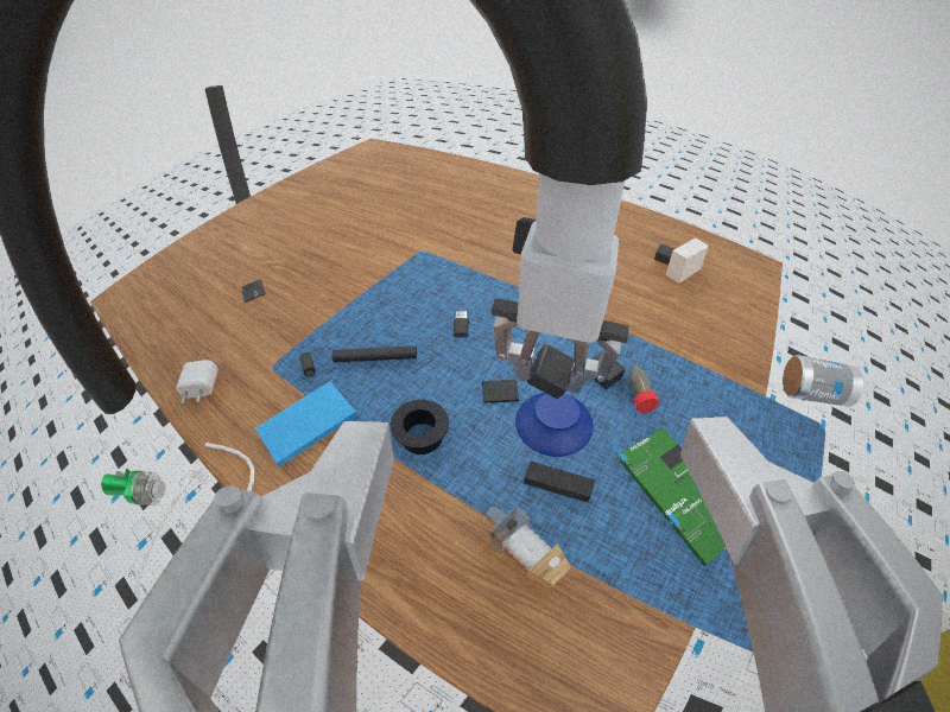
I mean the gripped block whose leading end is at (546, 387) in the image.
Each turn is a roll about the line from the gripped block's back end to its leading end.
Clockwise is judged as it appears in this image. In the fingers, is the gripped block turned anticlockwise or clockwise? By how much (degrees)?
21 deg clockwise
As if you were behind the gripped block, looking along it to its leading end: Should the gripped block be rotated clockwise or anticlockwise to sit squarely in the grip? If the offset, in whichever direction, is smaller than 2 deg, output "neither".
Clockwise
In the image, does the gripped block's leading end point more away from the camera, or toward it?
Toward
